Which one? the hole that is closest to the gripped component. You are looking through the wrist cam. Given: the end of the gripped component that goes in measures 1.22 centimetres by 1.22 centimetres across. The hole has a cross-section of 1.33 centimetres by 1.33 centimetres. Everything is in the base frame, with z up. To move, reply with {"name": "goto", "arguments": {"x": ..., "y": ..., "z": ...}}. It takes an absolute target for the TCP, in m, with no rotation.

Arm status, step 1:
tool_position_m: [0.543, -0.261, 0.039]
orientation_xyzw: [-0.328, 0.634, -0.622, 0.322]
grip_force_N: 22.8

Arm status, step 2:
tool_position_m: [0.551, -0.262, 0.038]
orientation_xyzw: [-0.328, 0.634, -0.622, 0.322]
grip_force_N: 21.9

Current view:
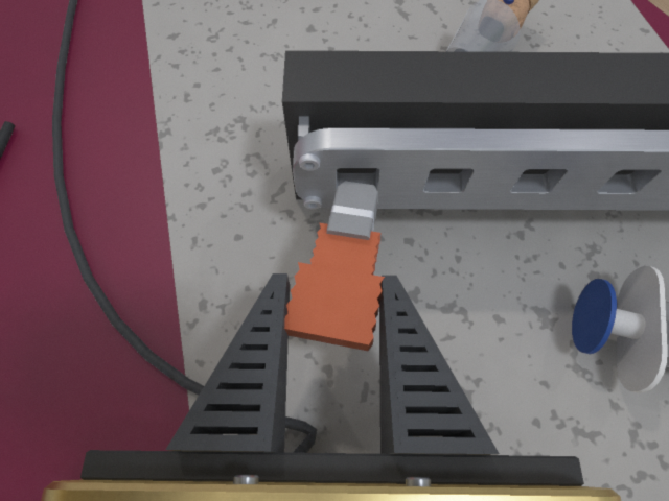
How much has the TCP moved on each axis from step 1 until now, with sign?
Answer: [0.008, -0.001, -0.001]
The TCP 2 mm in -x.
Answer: {"name": "goto", "arguments": {"x": 0.549, "y": -0.262, "z": 0.038}}
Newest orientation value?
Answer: [-0.328, 0.634, -0.622, 0.322]
